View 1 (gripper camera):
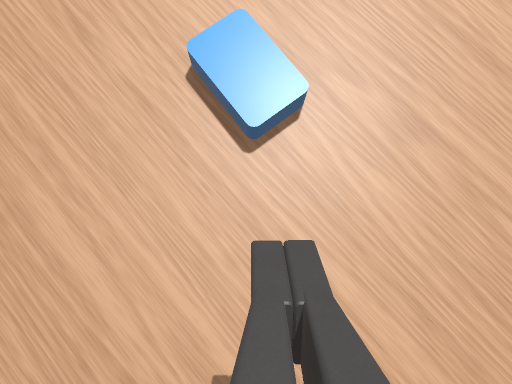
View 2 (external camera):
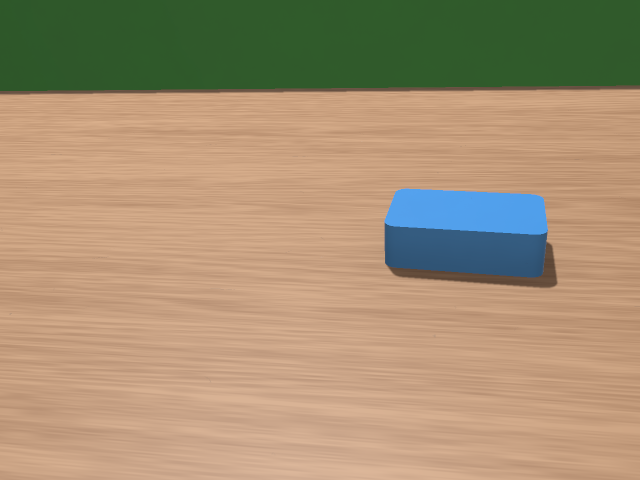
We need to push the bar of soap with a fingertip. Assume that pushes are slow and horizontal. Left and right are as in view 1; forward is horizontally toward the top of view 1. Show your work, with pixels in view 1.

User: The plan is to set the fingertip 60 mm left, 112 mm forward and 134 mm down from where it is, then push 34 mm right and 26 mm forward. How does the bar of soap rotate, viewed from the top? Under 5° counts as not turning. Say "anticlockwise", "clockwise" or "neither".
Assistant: Center of mass: [247, 74]
Path: [186, 116] to [231, 85]
Looking along the push, its line passes 1 mm left of the center of mass.
That leaves almost no lever to turn it.
Answer: neither
